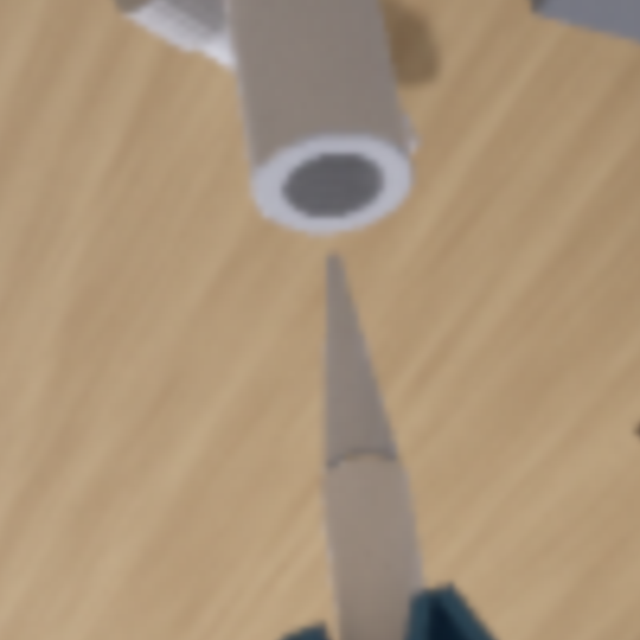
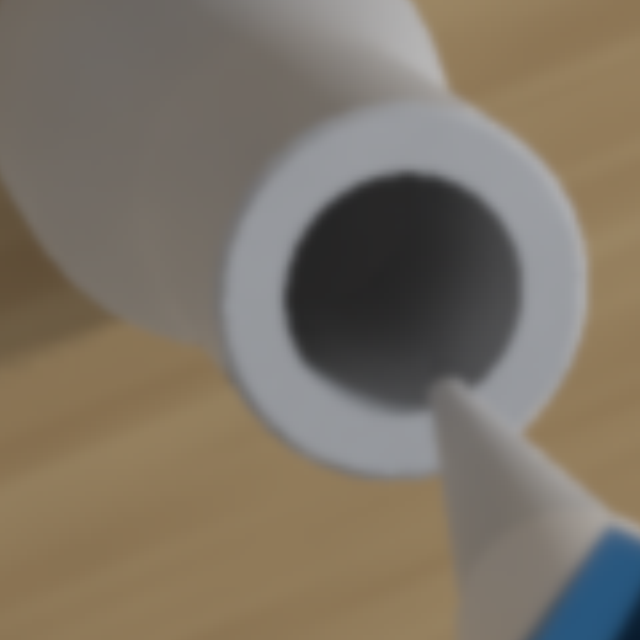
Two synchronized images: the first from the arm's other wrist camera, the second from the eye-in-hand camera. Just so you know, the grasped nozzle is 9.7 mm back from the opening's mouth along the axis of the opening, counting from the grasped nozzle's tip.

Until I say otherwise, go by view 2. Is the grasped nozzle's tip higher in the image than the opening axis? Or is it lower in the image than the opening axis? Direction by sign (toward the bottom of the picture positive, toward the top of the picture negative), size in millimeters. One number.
2.2
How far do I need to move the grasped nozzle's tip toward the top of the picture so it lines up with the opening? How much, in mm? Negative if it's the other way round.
2.2
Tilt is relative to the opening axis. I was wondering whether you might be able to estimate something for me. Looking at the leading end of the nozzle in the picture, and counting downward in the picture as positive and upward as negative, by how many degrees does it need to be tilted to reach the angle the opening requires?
+5°
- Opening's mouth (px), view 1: [334, 186]
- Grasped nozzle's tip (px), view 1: [333, 258]
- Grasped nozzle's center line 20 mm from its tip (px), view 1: [357, 431]
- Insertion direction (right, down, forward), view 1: [-0.20, -0.85, 0.49]
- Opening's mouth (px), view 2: [404, 293]
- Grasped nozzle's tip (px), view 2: [447, 395]
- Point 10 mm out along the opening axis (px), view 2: [453, 340]
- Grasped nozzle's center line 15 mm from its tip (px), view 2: [515, 520]
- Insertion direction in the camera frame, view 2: [-0.23, -0.02, 0.97]
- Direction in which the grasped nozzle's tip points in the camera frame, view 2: [-0.19, -0.11, 0.98]
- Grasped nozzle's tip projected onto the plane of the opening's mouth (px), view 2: [400, 346]
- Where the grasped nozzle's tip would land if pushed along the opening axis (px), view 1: [319, 176]
